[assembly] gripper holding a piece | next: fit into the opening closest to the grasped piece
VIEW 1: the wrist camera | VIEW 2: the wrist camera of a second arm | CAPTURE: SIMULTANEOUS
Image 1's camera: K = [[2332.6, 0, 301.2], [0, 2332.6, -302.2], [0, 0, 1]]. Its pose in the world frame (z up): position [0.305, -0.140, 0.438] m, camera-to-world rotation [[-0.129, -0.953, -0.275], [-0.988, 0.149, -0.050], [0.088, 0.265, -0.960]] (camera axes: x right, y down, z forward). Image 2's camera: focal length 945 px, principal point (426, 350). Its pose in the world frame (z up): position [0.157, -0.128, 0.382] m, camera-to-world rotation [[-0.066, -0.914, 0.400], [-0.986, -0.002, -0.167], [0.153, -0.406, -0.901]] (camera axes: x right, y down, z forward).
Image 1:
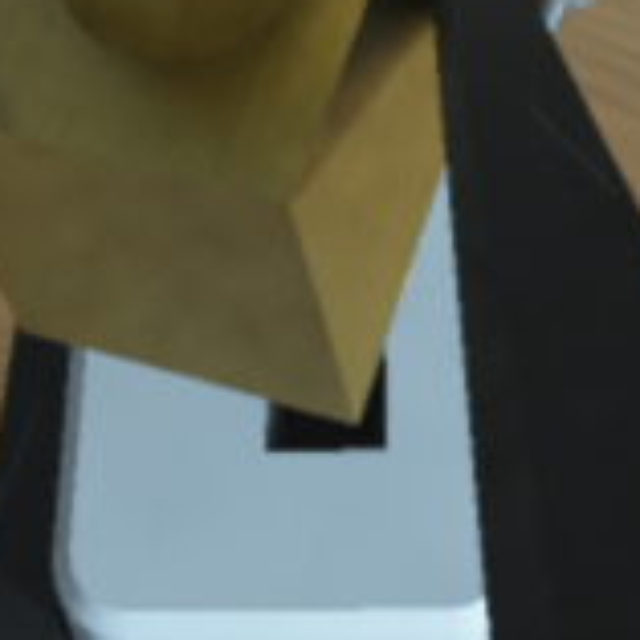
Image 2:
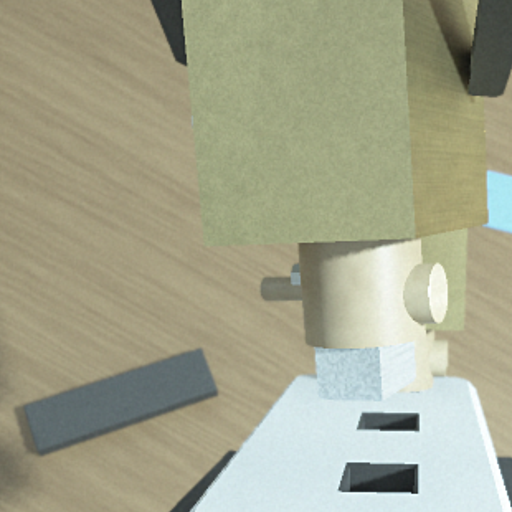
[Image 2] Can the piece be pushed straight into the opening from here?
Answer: No. Swing the piece's tail end 5 degrees right, pivoting on its leading end. Twist it 19 degrees counterclockwise, as seen from its tail end. Move the piece 1.7 mm right. Then push it straight in.
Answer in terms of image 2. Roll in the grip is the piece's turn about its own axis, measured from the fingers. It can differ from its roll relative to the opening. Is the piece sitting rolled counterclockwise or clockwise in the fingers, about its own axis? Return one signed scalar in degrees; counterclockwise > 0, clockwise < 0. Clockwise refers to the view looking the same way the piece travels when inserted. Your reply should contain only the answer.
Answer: -18
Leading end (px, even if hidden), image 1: (298, 306)
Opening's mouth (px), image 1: (326, 371)
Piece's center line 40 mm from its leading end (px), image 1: (216, 53)
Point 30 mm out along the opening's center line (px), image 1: (305, 196)
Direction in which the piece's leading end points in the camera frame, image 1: [0.14, 0.64, 0.75]
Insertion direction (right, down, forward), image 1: [0.06, 0.67, 0.74]
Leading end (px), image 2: (369, 390)
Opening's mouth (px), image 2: (380, 477)
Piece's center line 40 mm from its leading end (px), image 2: (348, 80)
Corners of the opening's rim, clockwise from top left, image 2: (350, 463), (414, 465), (413, 492), (342, 490)
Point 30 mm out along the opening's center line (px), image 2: (384, 254)
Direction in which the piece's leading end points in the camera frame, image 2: [0.05, 0.98, 0.17]
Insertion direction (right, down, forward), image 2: [-0.03, 0.99, 0.14]
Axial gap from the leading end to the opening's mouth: 11.9 mm
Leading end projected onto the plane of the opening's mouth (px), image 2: (367, 476)
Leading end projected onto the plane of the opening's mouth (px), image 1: (307, 370)
